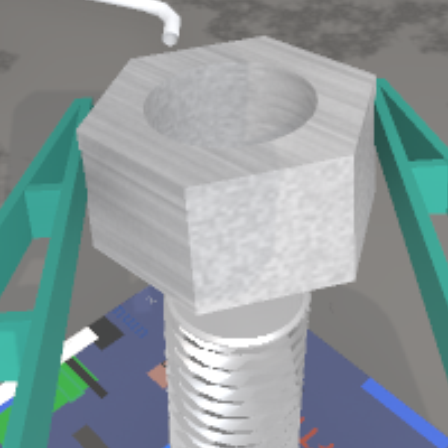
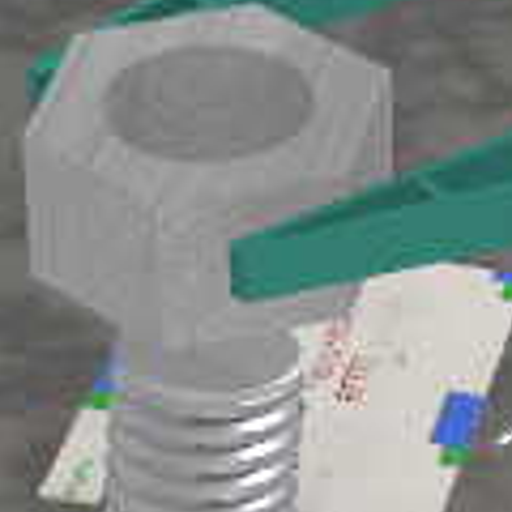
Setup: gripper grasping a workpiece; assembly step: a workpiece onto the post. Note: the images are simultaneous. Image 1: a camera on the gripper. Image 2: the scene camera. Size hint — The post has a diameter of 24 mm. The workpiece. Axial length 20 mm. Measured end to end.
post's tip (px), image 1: (236, 285)
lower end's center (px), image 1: (238, 219)
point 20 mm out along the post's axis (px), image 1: (238, 190)
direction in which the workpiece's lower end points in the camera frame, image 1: [0.08, 0.90, 0.43]
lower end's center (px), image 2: (212, 245)
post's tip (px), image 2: (208, 347)
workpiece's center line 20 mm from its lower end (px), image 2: (207, 105)
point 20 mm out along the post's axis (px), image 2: (217, 199)
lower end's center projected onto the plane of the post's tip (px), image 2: (206, 347)
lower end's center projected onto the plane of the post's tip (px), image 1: (236, 283)
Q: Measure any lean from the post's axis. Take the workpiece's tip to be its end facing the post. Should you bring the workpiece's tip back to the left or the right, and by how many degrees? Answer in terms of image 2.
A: The left, 4°
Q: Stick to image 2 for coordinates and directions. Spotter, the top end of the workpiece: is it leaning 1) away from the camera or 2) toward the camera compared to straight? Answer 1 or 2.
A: 2
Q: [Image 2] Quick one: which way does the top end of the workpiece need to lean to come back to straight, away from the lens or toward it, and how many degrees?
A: Away from the lens, 7°
